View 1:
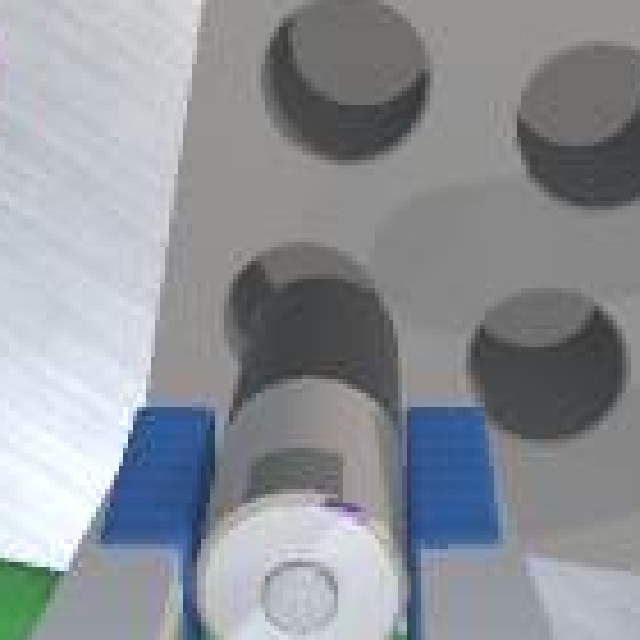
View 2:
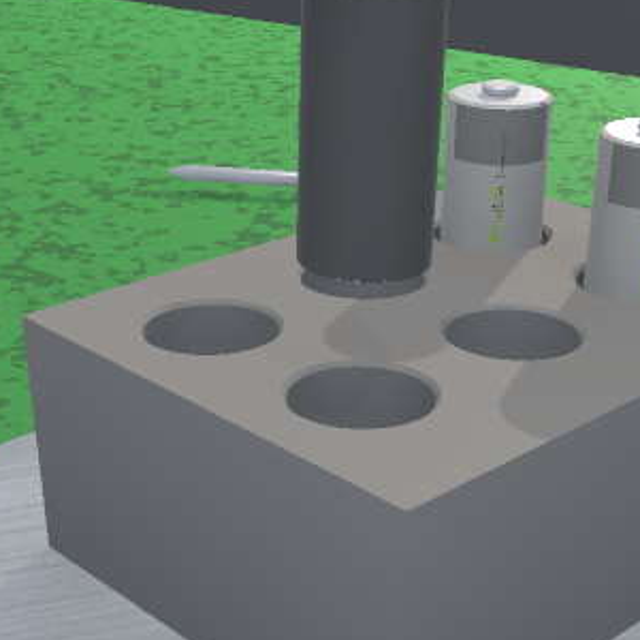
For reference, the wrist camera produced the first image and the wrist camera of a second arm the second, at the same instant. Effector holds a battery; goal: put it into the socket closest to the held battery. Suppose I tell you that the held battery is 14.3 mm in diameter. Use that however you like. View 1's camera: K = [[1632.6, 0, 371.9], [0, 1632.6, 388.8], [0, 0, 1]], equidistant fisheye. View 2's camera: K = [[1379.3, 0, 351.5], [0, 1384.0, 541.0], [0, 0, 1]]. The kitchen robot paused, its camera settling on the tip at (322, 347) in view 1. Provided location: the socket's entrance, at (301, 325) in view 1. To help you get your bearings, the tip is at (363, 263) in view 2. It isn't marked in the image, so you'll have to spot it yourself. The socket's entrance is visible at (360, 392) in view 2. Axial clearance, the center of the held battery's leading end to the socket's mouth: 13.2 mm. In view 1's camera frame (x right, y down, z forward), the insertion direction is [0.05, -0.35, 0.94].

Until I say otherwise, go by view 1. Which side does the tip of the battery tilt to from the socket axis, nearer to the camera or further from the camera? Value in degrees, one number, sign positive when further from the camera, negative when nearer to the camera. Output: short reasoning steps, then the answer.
Tip at (322, 347)
50 mm back along its center line: (300, 593)
If it were straight, that would be at (263, 595)
The difference has a component of 11.3 px nearer to the camera
At about 13.34 px/mm, that's 11.3 / 13.34 = 0.8 mm
Its back end leans asin(0.8 / 50) = 1° that way, so its tip points further from the camera
So: 1
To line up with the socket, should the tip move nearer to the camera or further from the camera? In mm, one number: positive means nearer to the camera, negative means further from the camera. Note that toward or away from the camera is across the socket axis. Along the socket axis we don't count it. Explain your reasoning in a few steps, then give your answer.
View 1: tip at (322, 347), socket at (301, 325)
View 2: tip at (363, 263), socket at (360, 392)
Let g be the gap along the axis, d the offset away from view 1's camera, and s the offset to the right in view 1
s ≈ 2.5 mm
In view 1 it looks 1.5 mm out along the axis: 0.33 g + 0.95 d - 0.02 s = 1.5
In view 2 it looks 13.6 mm out along the axis: 0.91 g - 0.32 d + 0.27 s = 13.6
Solving: g = 13.2 mm, d = -2.9 mm
So: -2.9
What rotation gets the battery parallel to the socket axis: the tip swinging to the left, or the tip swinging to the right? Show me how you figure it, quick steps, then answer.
Tip at (322, 347)
50 mm back along its center line: (300, 593)
If it were straight, that would be at (263, 595)
The difference has a component of 34.9 px to the right
At about 15.19 px/mm, that's 34.9 / 15.19 = 2.3 mm
Its back end leans asin(2.3 / 50) = 3° that way, so its tip points to the left
So: right
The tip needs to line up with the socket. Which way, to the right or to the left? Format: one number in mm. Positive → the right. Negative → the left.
-2.5
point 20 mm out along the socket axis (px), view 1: (281, 393)
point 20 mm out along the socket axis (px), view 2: (364, 211)
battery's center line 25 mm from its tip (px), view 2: (374, 11)
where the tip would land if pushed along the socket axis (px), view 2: (361, 378)
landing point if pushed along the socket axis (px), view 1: (332, 305)
